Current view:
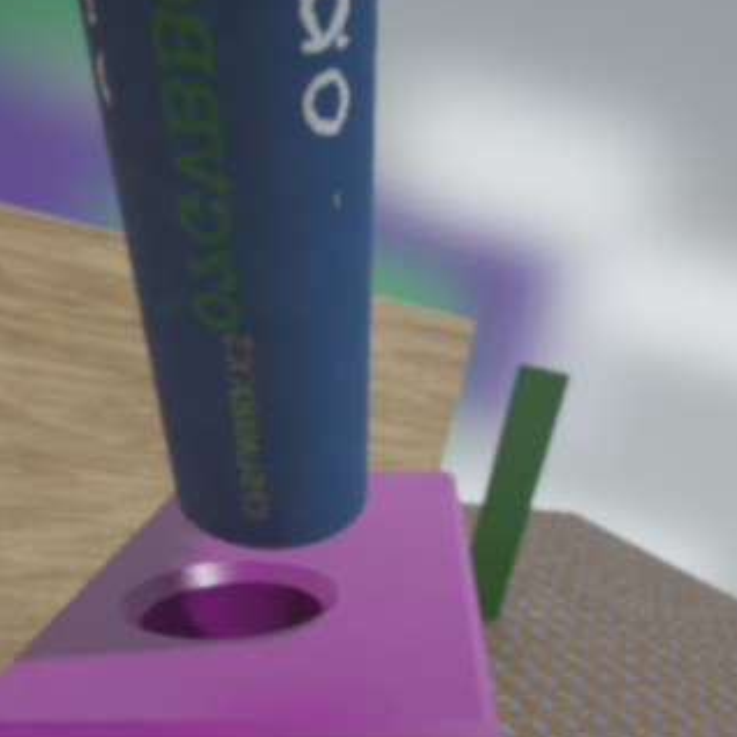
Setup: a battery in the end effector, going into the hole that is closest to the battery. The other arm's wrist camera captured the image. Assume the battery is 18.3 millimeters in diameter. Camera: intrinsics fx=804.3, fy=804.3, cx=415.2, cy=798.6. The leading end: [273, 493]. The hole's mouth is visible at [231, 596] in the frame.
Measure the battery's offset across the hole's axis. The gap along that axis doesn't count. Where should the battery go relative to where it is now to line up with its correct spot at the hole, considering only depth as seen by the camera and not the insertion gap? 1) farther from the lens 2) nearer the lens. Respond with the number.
1

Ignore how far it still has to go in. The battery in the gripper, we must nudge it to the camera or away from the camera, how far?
Away from the camera, 8.7 mm.

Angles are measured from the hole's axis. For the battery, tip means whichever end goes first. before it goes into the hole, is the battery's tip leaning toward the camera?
no

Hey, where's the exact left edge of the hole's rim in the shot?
[138, 602]

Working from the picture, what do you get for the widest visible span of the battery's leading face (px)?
190 px

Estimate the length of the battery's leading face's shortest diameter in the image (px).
113 px

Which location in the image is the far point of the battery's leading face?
[265, 440]

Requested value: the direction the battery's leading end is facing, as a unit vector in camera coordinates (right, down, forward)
[-0.07, 0.58, 0.81]

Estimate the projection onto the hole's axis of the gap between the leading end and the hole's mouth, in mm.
13.2 mm

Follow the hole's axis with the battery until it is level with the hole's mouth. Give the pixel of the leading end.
[286, 621]

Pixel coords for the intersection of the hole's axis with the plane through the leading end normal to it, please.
[215, 474]
